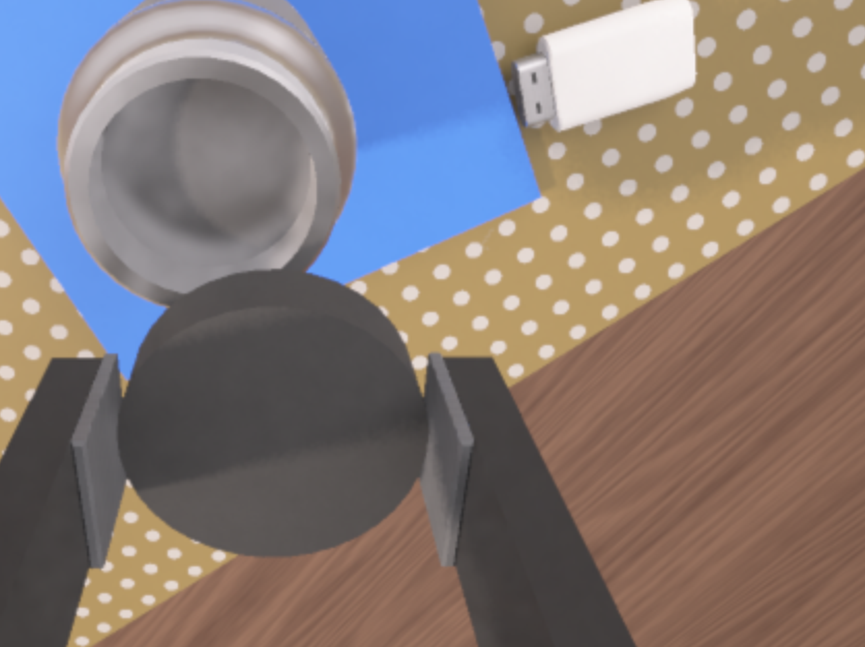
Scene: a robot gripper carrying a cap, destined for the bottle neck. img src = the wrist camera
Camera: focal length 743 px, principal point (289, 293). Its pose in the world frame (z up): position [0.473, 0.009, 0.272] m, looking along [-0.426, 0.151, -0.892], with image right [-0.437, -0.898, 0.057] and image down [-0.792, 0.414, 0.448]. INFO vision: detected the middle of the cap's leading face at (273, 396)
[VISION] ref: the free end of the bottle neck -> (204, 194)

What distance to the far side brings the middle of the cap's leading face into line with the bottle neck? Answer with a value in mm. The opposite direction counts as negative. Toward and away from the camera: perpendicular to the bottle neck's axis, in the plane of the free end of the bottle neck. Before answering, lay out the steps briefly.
Leading end at (273, 396), bottle neck at (204, 194)
Gap along the axis ≈ 2.4 mm
Pushed straight on, it lands at (273, 387)
Its miss has a component of 192.0 px to the far side
Scale that way ≈ 5.94 px/mm
Offset = 192.0 / 5.94 = 32.3 mm
Final answer: -32.3
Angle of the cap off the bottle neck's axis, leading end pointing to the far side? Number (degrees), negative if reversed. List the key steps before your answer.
If it were straight, the cap would be seen about 35° from end-on
It's seen about 35° from end-on
Its tail end leans 35 - 35 = 0°
Final answer: 0
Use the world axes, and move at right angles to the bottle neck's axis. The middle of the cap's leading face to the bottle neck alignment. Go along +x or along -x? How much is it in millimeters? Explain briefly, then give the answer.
Move right ≈ -10.4 mm, along [-0.47, -0.88, 0.00]
Move to the far side ≈ -32.3 mm, along [-0.88, 0.47, 0.00]
x: -10.4 × -0.47 + -32.3 × -0.88 = 33.3 mm
Final answer: 33.3 mm +x
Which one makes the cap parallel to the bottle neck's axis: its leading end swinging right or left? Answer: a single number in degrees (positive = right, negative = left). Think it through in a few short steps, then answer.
Leading end at (273, 396)
10 mm back along its center line: (273, 435)
If it were straight, that would be at (276, 435)
The difference has a component of 2.6 px left
At about 6.88 px/mm, that's 2.6 / 6.88 = 0.4 mm
Its tail end leans asin(0.4 / 10) = 2° that way, so its leading end points right
Final answer: -2
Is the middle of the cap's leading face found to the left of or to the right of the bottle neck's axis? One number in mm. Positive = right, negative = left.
10.4
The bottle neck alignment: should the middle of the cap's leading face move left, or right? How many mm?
10.4 mm left
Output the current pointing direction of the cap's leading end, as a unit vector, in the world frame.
[-0.01, -0.04, -1.00]
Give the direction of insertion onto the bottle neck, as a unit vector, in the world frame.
[0.00, 0.00, -1.00]
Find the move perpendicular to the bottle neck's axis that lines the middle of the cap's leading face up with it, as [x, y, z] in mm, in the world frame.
[33.5, -5.9, 0.0]
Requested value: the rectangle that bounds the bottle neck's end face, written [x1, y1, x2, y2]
[68, 57, 336, 311]
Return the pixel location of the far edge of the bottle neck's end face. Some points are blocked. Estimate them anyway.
(206, 311)
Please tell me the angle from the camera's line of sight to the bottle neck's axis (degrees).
19
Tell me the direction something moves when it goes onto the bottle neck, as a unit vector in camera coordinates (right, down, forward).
[-0.06, -0.45, 0.89]
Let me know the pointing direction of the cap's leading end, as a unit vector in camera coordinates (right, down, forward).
[-0.02, -0.45, 0.89]
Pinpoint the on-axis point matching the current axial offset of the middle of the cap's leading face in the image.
(203, 200)
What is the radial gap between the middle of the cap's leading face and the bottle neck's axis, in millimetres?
34.0
